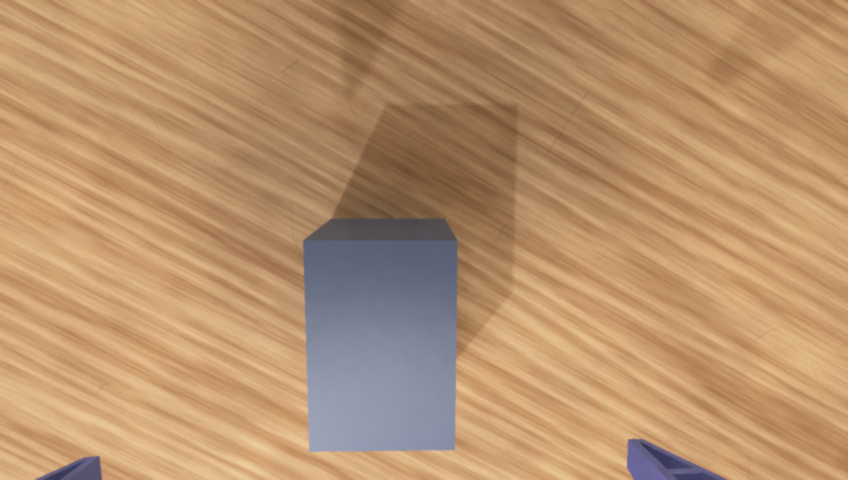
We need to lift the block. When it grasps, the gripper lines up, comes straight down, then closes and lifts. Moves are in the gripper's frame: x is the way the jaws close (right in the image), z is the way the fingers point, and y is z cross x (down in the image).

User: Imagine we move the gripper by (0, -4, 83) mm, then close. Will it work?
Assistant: Yes
